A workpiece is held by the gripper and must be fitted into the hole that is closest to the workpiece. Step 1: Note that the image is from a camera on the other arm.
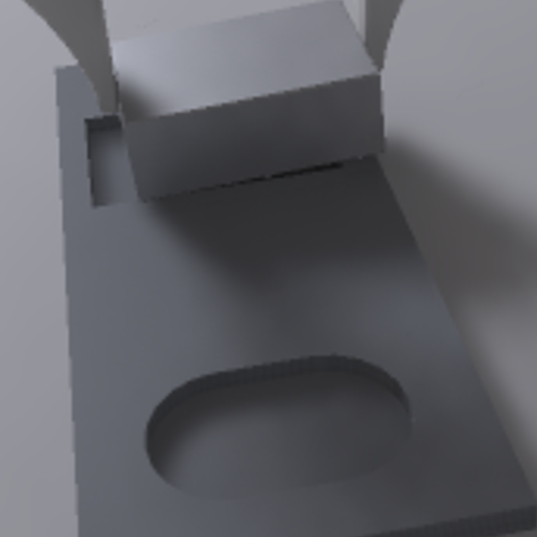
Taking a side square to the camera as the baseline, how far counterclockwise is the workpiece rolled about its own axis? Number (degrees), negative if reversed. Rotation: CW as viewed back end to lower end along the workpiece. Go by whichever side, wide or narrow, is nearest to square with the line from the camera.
5

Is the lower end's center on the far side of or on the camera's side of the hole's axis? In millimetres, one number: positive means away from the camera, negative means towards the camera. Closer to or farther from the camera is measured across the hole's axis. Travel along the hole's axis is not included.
-1

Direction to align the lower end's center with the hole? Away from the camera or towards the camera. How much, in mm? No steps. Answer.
1 mm away

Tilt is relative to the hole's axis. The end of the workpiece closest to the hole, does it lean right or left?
It leans right.

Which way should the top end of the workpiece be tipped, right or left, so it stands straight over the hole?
It should be tipped right.

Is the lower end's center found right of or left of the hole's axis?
Right

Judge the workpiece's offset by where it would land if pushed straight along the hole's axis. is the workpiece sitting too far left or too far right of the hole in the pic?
too far right
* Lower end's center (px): (249, 133)
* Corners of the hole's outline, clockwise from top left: (84, 119), (309, 84), (344, 167), (92, 207)
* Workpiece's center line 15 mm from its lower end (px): (240, 77)
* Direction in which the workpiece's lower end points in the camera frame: [0.14, 0.79, 0.59]
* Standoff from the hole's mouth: 2 mm
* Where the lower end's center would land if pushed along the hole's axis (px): (250, 140)
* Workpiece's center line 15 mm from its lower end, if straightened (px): (244, 75)
